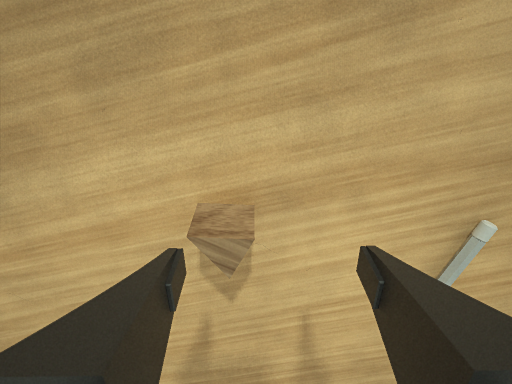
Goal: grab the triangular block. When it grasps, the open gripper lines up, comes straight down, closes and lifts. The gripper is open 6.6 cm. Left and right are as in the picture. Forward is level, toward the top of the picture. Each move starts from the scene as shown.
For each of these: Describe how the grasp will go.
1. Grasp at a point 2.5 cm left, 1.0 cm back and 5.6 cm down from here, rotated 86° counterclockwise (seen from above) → A finger hits the triangular block on the way in.
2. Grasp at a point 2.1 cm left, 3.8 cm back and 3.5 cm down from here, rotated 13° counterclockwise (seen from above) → The fingers miss it, and close on air.
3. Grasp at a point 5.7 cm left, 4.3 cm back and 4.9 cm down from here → A finger hits the triangular block on the way in.
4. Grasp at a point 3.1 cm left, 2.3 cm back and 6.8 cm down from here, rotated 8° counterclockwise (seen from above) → It's held firmly, and lifts cleanly.
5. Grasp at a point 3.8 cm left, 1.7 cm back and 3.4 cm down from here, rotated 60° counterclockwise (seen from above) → The fingers miss it, and close on air.
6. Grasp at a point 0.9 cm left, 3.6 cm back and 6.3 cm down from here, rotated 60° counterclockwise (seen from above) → It's held firmly, and lifts cleanly.
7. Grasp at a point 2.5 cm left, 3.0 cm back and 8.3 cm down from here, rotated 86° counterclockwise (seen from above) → A finger hits the table on the way in.
